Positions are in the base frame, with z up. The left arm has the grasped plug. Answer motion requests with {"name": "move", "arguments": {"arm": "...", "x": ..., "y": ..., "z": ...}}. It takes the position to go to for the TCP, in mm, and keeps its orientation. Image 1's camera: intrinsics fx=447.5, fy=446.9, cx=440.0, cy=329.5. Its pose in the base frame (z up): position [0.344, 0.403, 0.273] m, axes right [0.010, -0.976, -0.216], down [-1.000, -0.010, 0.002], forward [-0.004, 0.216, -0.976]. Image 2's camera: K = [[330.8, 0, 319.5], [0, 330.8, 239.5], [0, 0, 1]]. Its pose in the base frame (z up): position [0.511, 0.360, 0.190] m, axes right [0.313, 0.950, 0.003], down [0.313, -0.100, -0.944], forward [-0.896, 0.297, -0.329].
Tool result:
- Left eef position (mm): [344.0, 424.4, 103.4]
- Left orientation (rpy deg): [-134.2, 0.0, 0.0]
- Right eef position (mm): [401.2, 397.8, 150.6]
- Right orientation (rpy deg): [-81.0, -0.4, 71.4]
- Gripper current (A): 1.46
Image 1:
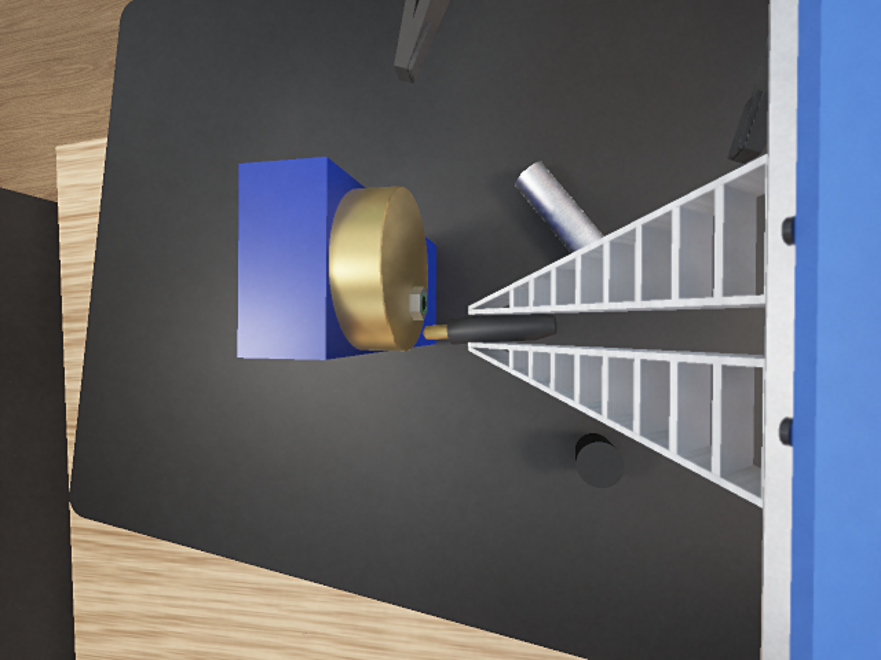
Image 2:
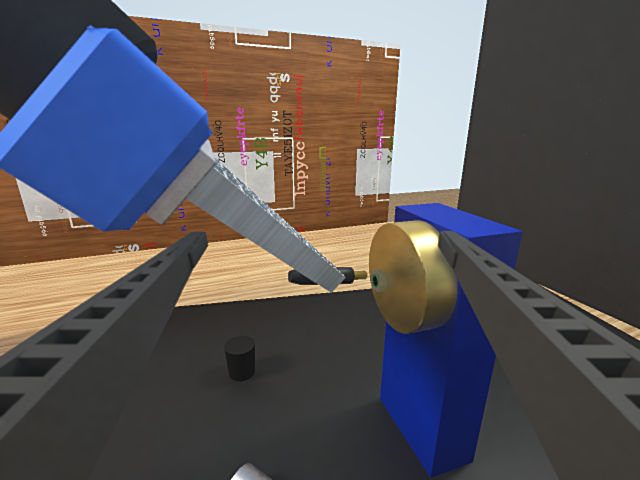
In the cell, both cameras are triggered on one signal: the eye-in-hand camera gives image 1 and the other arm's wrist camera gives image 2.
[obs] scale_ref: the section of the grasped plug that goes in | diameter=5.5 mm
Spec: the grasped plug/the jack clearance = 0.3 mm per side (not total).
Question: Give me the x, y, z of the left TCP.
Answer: [344.0, 424.4, 103.4]

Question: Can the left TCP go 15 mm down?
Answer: {"name": "move", "arguments": {"arm": "left", "x": 344.0, "y": 424.4, "z": 88.4}}
